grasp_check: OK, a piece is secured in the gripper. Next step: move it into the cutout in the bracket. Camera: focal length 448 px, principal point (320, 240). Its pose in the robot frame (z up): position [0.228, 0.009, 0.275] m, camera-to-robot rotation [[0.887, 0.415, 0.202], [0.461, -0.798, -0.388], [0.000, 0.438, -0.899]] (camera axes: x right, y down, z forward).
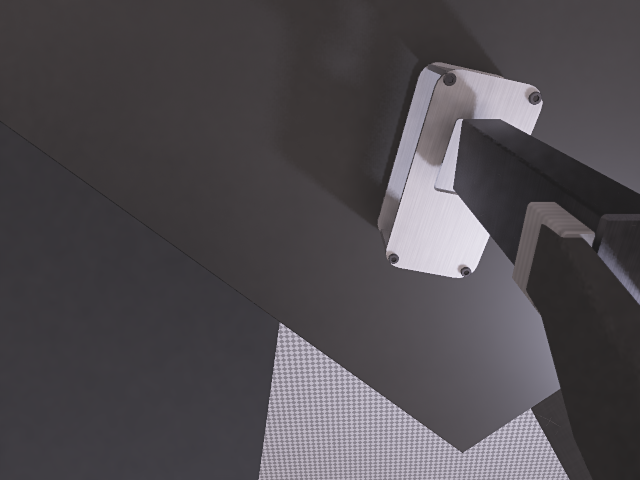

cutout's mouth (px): (465, 158)
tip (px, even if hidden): (475, 155)
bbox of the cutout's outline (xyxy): [434, 118, 497, 196]
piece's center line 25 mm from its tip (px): (492, 169)
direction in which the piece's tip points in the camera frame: [0.00, -0.44, 0.90]
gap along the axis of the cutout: 7.0 mm
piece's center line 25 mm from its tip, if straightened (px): (492, 169)
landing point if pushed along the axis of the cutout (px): (471, 151)
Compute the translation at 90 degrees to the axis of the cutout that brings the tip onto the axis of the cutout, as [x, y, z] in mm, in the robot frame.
[-0.7, -4.7, 0.0]
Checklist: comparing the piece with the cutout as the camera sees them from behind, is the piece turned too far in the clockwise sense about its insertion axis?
No
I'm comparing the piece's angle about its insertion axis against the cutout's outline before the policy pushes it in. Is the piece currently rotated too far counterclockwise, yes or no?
Yes.
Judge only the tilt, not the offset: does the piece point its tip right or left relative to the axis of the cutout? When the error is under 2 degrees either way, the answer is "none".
none
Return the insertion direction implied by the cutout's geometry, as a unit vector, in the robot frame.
[0.00, 0.00, -1.00]
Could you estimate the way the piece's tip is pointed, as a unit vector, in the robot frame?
[0.00, 0.00, -1.00]
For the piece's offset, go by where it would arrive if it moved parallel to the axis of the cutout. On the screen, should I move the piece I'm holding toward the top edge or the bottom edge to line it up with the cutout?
bottom
